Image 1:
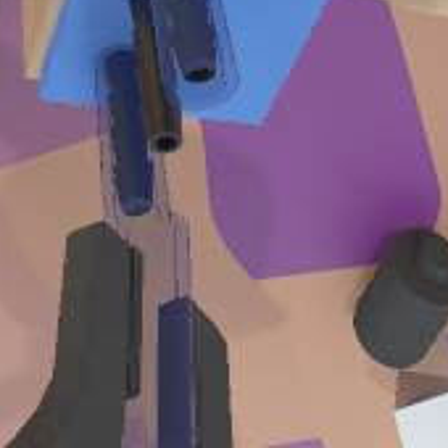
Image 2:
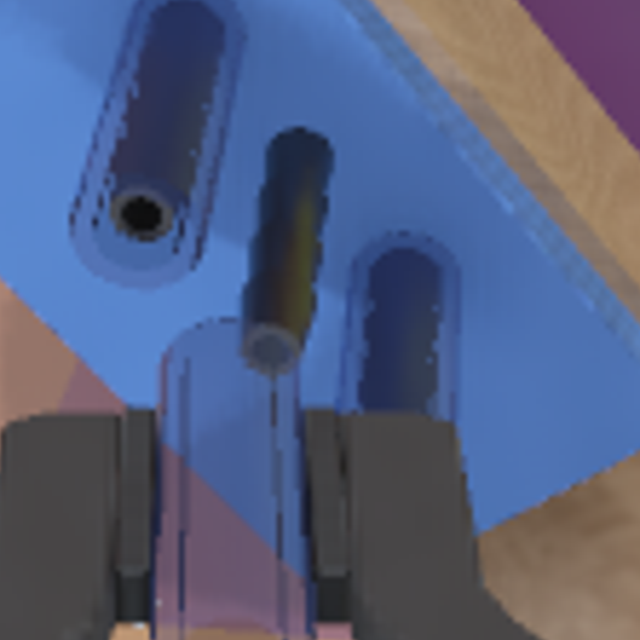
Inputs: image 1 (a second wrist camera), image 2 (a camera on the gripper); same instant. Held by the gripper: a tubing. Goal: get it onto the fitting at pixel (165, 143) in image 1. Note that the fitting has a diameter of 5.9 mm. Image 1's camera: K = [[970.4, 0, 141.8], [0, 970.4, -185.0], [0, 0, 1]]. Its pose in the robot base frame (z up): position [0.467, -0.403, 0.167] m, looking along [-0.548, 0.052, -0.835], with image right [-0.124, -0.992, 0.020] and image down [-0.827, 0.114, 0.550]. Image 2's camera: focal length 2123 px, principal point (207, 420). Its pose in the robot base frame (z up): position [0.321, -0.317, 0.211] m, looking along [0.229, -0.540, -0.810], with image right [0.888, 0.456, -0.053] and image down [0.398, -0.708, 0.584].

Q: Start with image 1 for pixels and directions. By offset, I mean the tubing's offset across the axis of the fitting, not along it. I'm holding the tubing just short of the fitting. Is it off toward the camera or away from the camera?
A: It's off away from the camera.
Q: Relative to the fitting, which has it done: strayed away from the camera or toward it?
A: away
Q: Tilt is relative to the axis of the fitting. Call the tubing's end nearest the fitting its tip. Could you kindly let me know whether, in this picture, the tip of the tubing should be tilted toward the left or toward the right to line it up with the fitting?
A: The tip should be tilted toward the left.
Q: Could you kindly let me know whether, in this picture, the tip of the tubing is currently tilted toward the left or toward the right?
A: The tip is tilted toward the right.
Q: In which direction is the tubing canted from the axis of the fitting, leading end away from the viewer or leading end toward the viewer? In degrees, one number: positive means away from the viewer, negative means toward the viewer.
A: 4
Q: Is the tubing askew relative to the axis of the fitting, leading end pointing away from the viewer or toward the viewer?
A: away
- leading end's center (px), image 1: (152, 228)
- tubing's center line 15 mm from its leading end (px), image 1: (150, 342)
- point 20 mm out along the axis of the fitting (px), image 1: (184, 285)
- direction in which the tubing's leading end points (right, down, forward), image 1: [0.02, -0.52, 0.85]
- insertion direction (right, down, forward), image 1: [-0.09, -0.57, 0.82]
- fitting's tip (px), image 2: (271, 351)
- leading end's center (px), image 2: (228, 375)
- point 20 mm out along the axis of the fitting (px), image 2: (244, 532)
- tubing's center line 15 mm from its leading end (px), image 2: (230, 508)
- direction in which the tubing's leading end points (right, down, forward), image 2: [0.00, -0.57, 0.82]
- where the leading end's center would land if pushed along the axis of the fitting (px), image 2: (242, 295)
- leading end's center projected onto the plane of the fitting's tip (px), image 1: (145, 165)
